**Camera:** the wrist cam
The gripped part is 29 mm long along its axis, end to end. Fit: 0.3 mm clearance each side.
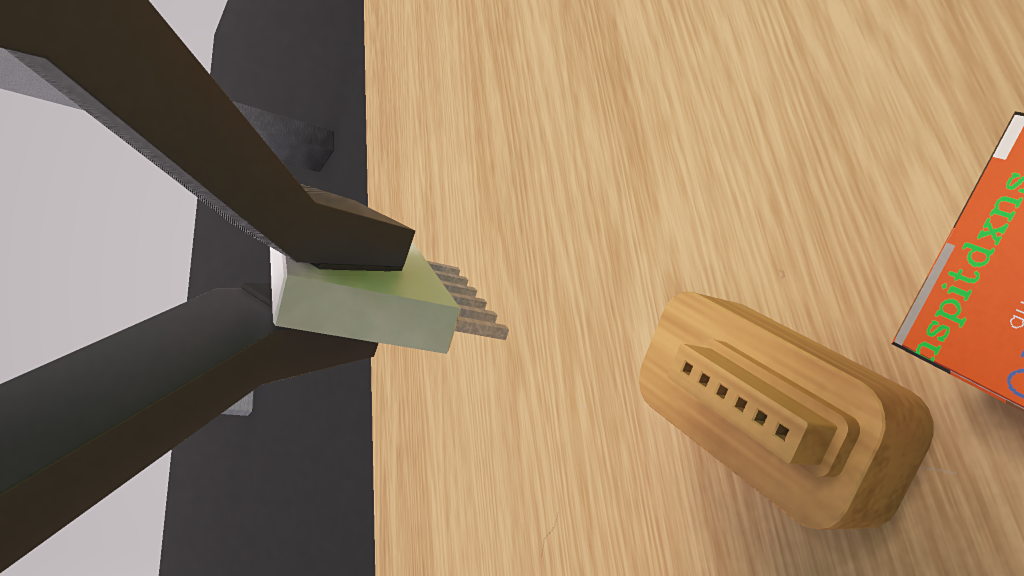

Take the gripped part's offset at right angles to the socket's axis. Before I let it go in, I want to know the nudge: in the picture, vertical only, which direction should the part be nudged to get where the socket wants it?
Down

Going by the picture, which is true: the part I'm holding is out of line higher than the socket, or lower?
higher

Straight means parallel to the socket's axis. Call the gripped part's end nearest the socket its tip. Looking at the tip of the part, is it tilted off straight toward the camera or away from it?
Toward

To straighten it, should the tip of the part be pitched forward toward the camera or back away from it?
The tip should be pitched back away from the camera.

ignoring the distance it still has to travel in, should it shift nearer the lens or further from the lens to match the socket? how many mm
further from the lens, 3 mm

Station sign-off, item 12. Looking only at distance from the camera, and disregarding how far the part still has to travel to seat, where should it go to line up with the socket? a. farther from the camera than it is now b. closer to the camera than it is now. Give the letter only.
a
